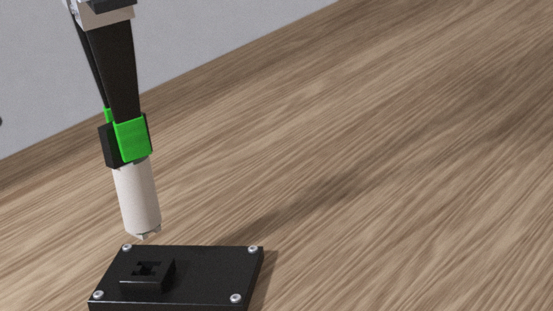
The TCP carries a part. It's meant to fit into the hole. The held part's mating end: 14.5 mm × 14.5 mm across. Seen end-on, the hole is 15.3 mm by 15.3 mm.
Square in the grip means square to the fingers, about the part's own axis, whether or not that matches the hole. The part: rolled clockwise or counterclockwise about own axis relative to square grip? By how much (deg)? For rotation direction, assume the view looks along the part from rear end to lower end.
Counterclockwise, 21.4°
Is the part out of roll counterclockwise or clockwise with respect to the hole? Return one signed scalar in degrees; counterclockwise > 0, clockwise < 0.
-33.4
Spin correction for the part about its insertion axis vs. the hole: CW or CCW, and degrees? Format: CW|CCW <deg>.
CCW 33.4
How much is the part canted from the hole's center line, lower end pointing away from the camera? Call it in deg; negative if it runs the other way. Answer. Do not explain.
-1.0
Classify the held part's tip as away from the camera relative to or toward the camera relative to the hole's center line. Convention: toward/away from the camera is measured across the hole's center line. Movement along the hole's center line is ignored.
Away
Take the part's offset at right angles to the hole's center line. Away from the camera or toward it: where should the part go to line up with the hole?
Toward it
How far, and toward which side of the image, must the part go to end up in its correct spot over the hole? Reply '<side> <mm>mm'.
left 3.7mm
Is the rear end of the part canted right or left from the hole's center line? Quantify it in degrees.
Left, 0.5°
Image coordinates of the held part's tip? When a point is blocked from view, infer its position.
(145, 232)
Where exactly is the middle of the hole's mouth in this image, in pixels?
(146, 268)
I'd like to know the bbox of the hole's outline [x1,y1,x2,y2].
[131, 261, 161, 275]
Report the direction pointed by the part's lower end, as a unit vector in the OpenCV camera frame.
[0.11, 0.90, 0.42]
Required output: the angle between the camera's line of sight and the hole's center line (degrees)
57.1°
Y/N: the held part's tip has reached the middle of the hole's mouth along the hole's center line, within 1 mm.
No
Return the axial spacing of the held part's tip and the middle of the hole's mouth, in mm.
19.0 mm
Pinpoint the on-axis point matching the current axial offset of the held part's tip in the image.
(141, 242)
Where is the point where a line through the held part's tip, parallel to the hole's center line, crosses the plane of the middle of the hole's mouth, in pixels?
(150, 257)
